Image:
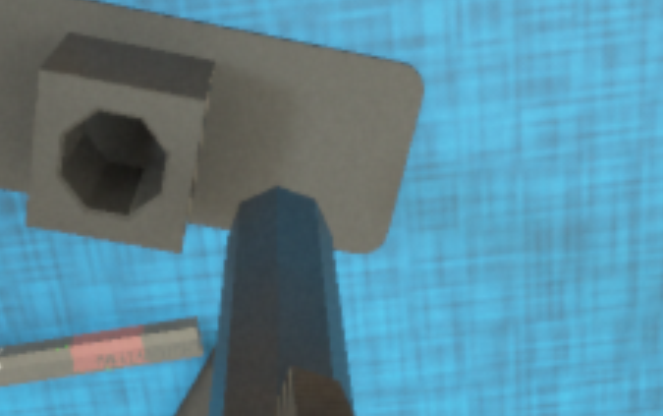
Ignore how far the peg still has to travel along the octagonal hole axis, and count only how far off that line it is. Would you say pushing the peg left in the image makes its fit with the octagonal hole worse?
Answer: No
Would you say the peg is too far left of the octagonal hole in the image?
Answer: No
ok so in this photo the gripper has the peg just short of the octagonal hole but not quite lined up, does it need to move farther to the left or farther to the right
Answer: farther to the left
